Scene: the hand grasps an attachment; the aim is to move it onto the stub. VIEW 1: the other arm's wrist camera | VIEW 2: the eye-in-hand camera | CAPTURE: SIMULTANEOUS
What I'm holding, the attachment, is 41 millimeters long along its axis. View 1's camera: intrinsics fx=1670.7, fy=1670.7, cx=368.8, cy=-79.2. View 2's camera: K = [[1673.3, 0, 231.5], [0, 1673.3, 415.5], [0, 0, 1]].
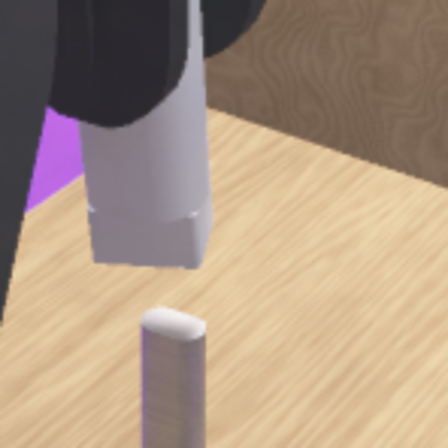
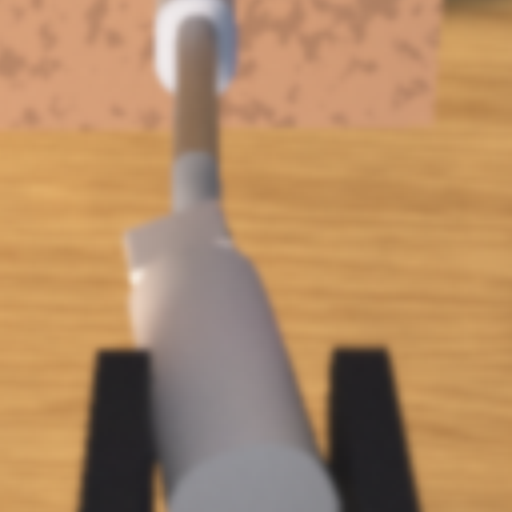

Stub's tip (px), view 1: [173, 323]
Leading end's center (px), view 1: [154, 242]
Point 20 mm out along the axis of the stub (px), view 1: [173, 189]
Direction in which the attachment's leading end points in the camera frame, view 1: [0.01, 0.87, 0.49]
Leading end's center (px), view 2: [192, 270]
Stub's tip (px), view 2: [196, 191]
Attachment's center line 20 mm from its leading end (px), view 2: [220, 381]
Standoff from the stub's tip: 11.1 mm
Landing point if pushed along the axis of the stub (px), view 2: [192, 217]
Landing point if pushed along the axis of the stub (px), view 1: [154, 315]
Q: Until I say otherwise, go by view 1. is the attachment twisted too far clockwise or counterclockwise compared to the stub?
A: counterclockwise
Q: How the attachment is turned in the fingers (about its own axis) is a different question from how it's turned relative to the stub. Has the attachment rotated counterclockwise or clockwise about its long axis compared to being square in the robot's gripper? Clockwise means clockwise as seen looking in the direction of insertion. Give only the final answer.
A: Counterclockwise
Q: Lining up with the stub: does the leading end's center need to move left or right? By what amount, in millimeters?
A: 2.4 mm right
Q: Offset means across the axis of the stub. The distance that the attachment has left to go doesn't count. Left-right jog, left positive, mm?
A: -2.4 mm
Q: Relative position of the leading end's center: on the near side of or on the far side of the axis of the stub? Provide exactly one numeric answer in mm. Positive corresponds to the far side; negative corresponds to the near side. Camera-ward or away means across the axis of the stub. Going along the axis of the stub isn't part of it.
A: 2.0
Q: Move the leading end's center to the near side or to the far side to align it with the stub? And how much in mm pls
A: 2.0 mm to the near side
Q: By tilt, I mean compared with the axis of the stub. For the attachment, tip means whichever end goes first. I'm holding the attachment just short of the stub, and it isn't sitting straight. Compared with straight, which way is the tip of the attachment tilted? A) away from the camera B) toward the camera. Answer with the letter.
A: A
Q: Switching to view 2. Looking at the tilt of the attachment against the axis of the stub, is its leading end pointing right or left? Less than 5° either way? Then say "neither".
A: Left
